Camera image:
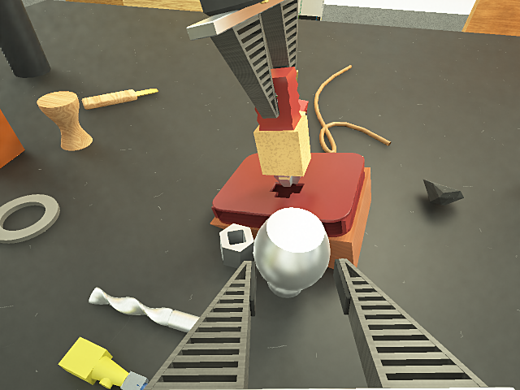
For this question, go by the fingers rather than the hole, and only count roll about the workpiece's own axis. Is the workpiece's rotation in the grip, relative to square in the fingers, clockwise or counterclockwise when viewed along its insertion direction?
Counterclockwise

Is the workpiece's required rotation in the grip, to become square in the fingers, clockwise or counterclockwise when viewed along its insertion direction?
Clockwise

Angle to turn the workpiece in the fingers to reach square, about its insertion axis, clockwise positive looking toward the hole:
+7°

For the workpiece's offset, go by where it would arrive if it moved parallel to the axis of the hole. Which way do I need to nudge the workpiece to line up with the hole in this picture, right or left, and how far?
Left, 3 mm

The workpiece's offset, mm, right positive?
3 mm

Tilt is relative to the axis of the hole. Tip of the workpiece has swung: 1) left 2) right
1

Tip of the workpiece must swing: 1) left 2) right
2

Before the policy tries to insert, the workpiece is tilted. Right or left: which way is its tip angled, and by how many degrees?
Left, 3 degrees
